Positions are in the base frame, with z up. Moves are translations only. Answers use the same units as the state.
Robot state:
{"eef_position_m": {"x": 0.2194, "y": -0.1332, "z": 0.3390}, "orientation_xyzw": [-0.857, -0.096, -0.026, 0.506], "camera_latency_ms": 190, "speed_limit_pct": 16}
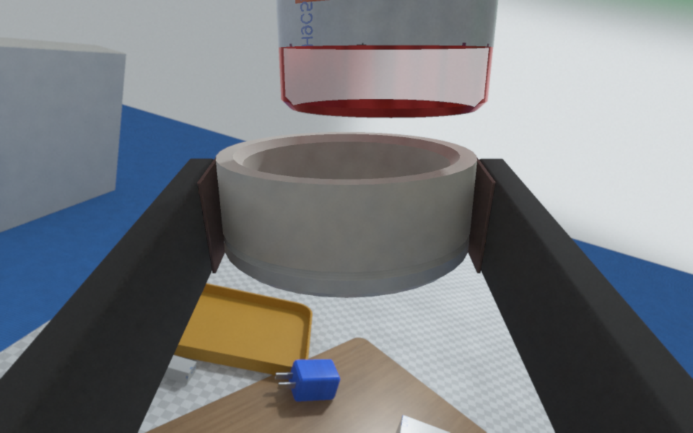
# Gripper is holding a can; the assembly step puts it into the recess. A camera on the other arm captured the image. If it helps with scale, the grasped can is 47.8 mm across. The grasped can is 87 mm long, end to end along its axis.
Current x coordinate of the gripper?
0.2194 m
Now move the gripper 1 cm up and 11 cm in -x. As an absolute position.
{"x": 0.1094, "y": -0.1332, "z": 0.3490}
